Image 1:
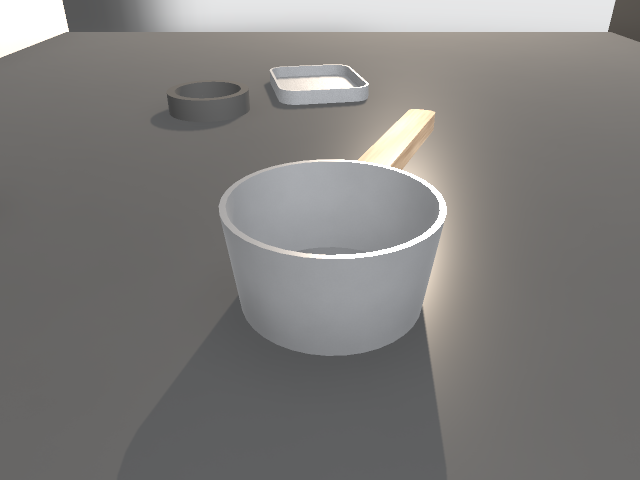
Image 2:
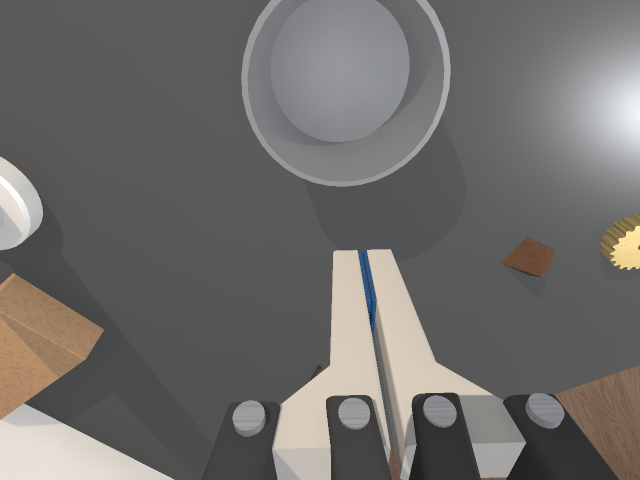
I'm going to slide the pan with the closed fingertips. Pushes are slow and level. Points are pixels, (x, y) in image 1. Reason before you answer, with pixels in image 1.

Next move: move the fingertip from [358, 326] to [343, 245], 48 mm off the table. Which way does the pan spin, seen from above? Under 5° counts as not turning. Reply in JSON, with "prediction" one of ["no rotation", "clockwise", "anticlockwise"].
Center of mass: [338, 249]
Looking along the push, its line passes 1 mm left of the center of mass.
That leaves almost no lever to turn it.
Answer: {"prediction": "no rotation"}
